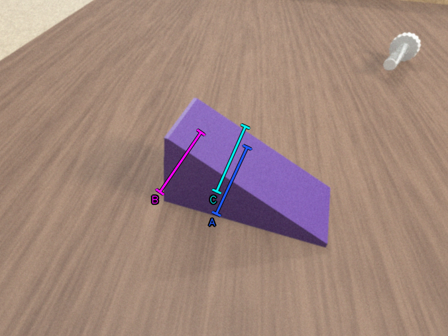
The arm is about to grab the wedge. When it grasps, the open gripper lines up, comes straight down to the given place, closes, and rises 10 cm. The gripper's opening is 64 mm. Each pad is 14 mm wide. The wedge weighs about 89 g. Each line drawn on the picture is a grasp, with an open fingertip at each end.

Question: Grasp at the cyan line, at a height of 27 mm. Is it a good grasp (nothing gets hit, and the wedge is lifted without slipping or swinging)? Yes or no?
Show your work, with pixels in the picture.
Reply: Open fingertips: (216, 191) and (245, 126)
Way in: clear.
The fingers overlap it by 6 mm from their tips.
Width at the pads: 45 mm
Once gripped, the pads press on it head-on.
Weight: about 89 g
Center of mass: (230, 171), 1 mm horizontally from the middle of where it's gripped
The pads can hold that.
Answer: Yes
